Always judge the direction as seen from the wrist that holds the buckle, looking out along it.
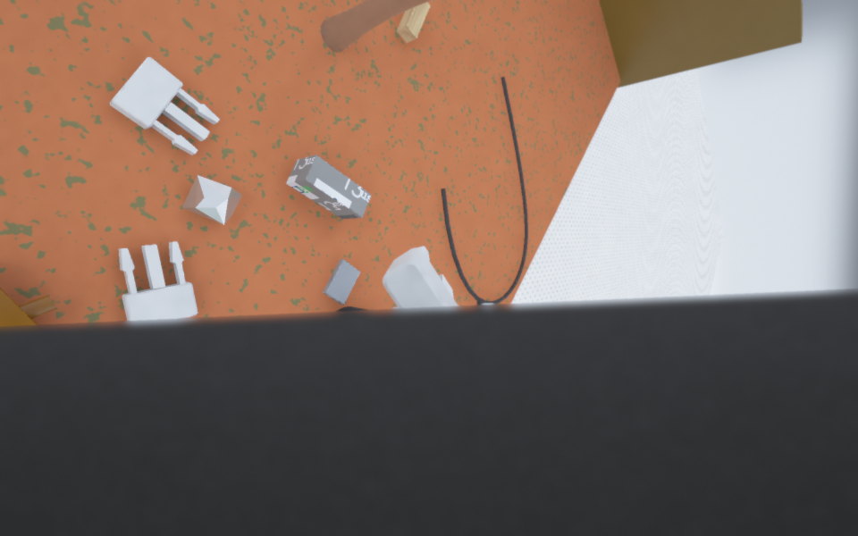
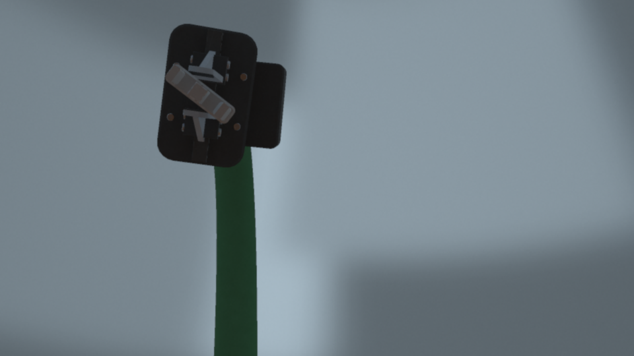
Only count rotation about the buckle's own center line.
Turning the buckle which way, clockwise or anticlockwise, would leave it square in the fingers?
clockwise
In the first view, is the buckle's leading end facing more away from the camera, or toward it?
away
